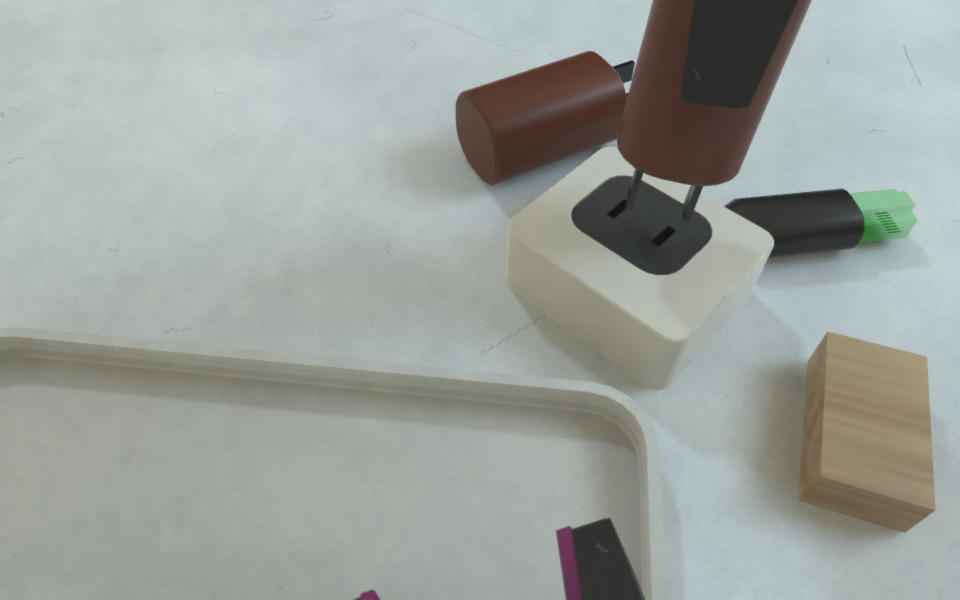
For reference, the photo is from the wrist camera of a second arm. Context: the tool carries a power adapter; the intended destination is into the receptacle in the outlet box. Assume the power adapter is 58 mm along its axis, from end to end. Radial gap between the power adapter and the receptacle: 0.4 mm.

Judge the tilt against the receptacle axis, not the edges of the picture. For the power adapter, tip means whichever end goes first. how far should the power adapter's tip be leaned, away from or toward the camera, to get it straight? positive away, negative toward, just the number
+7°
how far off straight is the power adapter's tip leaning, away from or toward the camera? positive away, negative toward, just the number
-7°
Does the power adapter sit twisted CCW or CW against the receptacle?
It sits twisted 30° CCW.
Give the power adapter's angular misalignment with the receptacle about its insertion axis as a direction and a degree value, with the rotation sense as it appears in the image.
anticlockwise 30 deg
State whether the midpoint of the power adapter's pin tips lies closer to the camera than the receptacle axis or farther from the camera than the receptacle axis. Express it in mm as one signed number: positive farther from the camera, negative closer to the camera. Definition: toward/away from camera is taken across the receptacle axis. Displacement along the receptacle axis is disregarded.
-1.4
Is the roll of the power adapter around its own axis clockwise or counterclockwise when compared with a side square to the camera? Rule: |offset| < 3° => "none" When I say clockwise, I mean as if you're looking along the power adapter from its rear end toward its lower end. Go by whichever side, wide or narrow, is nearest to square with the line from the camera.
Counterclockwise
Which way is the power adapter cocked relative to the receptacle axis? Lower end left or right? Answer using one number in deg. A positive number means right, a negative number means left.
-3
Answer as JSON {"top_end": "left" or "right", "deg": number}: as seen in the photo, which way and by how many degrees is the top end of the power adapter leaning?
{"top_end": "right", "deg": 3}
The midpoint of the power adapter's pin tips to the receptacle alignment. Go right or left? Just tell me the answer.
Left
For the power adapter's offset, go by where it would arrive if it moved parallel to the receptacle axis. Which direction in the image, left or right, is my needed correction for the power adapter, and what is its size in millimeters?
Left, 2.8 mm
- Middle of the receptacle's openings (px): (641,222)
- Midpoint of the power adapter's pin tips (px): (657,208)
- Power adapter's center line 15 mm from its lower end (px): (676,152)
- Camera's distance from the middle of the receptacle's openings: 17.0 cm
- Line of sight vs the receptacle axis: 45°
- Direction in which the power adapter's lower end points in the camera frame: [-0.08, 0.69, 0.72]
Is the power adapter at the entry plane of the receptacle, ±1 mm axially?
No
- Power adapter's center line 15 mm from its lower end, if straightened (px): (671,156)
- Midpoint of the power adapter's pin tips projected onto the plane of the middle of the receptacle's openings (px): (651,229)
